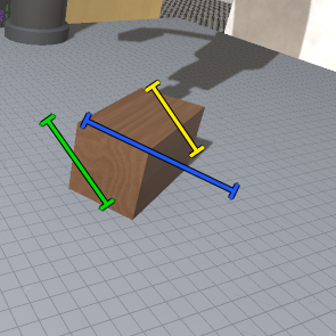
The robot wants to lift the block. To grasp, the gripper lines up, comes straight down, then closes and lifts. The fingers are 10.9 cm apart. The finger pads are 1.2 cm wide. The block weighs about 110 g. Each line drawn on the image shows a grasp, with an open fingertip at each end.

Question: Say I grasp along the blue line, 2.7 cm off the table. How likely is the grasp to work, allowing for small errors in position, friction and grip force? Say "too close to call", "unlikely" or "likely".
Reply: likely
